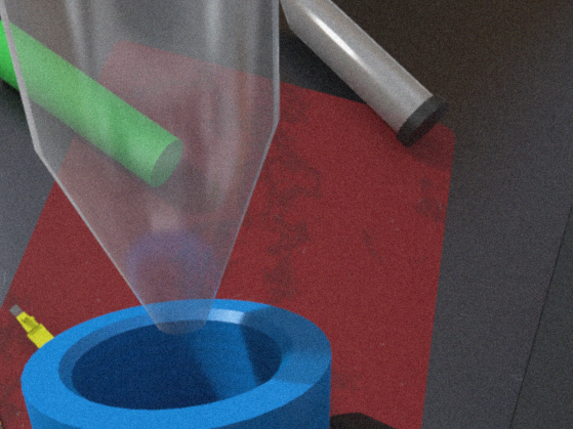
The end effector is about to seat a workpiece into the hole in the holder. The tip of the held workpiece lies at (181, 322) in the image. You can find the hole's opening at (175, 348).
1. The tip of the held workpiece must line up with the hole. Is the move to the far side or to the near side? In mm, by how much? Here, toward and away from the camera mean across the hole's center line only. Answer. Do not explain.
near side, 4.2 mm
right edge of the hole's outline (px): (279, 337)
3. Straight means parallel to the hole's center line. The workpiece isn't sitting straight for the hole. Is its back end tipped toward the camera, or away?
Toward
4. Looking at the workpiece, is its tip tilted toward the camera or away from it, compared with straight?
away
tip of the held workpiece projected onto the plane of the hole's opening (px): (183, 335)
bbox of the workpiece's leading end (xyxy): [157, 310, 206, 334]
